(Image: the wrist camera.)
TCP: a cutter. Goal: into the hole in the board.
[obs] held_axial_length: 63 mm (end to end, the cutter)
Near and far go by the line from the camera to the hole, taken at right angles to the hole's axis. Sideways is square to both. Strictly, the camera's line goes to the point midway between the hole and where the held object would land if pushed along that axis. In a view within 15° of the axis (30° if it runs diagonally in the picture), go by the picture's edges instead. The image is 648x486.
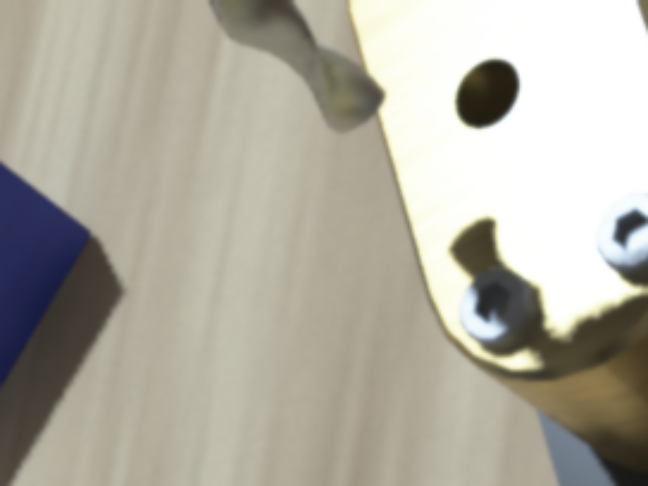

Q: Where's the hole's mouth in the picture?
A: (487, 93)
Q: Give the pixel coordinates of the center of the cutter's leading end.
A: (361, 111)
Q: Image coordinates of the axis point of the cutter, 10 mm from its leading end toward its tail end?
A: (251, 8)
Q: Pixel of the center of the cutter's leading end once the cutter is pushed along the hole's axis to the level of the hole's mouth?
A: (432, 174)
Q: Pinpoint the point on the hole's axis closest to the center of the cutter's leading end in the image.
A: (419, 23)
